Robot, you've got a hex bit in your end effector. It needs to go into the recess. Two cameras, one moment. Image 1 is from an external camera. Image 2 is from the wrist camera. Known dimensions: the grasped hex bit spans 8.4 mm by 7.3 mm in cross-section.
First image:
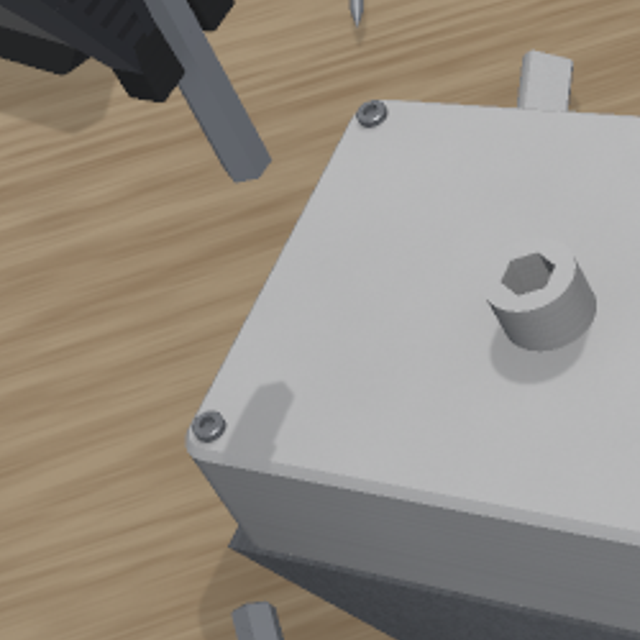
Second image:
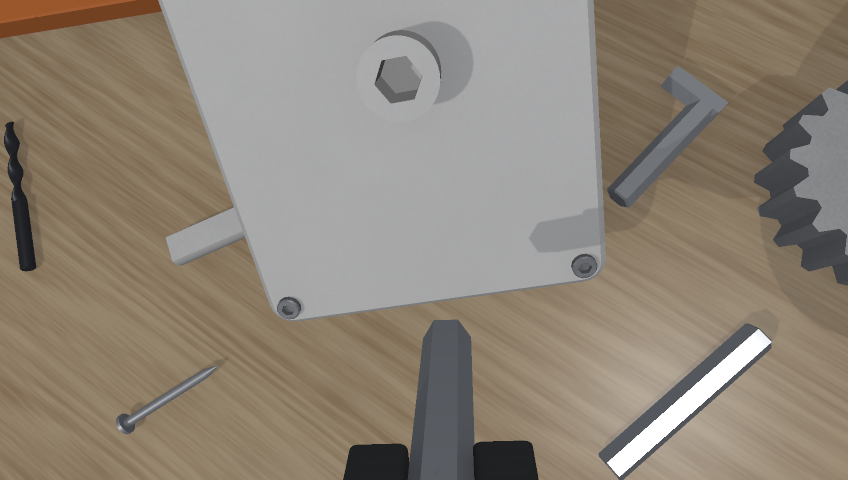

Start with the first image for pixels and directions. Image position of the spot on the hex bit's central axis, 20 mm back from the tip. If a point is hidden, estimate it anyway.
[204, 85]

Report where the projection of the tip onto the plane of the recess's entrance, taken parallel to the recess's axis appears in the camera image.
[305, 258]

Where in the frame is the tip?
[249, 166]

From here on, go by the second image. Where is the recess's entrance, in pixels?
[398, 80]

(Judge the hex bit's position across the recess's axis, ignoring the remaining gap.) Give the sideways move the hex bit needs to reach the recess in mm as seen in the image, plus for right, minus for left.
-14.1 mm

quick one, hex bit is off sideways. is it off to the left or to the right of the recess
to the right

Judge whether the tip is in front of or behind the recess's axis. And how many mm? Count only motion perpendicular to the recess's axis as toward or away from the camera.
38.1 mm behind

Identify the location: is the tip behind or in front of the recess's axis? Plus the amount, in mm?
38.1 mm behind

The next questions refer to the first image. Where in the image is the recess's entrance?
[527, 273]

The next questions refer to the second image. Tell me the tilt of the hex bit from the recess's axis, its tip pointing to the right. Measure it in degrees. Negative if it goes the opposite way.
1

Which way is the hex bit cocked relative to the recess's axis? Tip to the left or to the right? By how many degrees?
1° right

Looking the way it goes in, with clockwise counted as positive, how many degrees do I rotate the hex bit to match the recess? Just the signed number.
-7

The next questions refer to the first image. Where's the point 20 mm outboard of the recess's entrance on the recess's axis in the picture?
[483, 192]

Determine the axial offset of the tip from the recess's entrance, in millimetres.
24.0

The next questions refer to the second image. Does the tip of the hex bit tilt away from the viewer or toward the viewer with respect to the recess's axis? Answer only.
Away

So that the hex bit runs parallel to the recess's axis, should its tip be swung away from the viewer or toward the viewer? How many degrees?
2° toward

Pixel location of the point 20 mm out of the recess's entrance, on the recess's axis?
[387, 102]

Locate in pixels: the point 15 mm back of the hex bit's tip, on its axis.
[444, 391]

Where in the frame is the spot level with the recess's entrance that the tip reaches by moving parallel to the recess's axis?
[447, 270]

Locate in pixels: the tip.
[447, 336]
